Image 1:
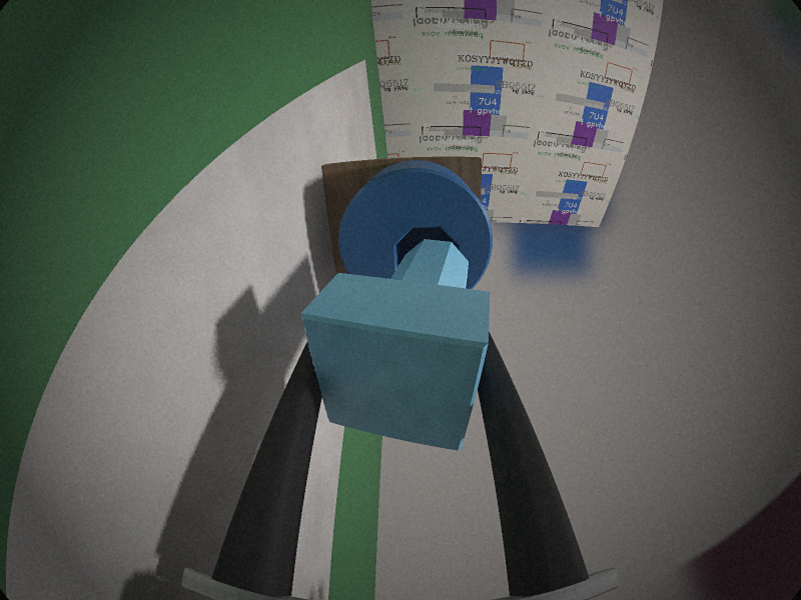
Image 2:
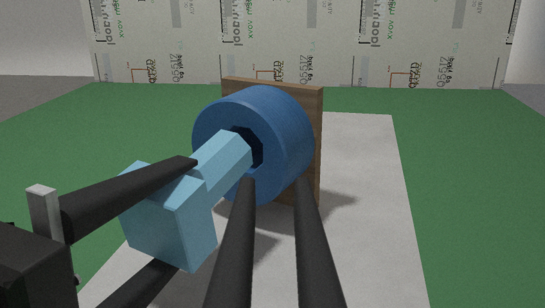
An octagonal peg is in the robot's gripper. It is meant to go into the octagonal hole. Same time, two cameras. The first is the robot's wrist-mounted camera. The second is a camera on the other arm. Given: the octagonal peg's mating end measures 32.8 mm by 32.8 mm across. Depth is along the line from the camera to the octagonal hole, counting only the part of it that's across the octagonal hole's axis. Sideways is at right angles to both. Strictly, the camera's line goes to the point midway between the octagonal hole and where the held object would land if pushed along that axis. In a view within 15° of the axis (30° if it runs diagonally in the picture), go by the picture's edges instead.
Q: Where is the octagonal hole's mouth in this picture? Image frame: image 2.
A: (242, 149)
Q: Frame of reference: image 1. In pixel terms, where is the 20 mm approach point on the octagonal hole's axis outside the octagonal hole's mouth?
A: (427, 273)
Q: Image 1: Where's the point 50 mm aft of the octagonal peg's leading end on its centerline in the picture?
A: (416, 324)
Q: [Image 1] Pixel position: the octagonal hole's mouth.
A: (426, 257)
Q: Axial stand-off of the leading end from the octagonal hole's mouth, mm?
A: 12.9 mm
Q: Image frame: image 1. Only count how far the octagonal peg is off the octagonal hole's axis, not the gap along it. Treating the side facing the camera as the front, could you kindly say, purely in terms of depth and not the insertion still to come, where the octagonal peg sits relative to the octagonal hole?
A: Behind it
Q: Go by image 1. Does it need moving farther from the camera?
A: No.
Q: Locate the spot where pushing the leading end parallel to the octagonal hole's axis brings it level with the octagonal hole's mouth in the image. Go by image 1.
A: (435, 259)
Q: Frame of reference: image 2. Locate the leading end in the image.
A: (233, 149)
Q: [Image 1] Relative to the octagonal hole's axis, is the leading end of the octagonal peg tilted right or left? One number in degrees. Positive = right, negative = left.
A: +11.6
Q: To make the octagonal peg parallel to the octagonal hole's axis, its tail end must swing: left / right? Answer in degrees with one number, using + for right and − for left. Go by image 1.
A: +11.6
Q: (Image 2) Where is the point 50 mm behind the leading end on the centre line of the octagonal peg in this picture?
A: (189, 191)
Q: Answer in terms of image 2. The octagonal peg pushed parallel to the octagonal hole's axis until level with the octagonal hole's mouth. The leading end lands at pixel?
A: (243, 143)
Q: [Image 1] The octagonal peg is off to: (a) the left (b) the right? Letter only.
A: b
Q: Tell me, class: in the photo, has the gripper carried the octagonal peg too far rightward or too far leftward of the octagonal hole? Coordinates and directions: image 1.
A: It has carried it too far rightward.
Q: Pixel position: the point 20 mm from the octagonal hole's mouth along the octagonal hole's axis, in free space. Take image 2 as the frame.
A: (226, 159)
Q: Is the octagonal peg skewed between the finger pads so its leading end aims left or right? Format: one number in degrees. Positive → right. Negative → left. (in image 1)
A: +14.8
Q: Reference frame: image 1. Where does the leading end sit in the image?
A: (436, 268)
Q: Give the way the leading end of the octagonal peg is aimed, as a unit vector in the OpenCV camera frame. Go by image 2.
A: [0.47, -0.53, 0.71]
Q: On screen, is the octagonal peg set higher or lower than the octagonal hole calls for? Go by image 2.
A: higher
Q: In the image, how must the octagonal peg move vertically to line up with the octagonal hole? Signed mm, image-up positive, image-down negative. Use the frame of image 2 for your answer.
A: -3.2 mm
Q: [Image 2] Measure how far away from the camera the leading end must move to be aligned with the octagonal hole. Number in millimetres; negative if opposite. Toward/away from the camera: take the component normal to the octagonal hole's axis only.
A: +3.6
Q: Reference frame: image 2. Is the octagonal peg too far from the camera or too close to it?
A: Too close to the camera, by 3.6 mm.
